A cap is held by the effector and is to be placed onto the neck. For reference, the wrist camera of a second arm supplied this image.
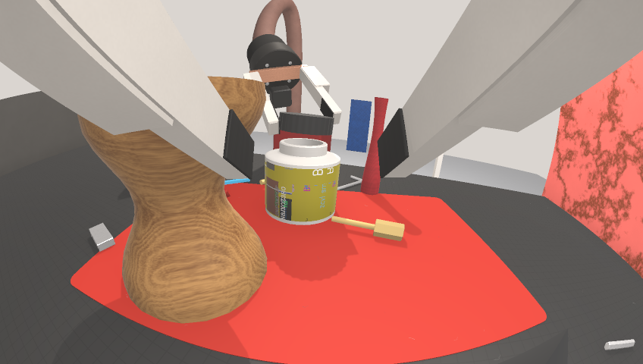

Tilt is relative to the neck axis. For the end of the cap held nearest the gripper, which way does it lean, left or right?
right
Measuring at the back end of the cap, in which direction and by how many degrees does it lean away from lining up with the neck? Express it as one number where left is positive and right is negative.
-3°
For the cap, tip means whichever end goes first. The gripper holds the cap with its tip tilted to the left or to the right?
The tip is tilted to the left.
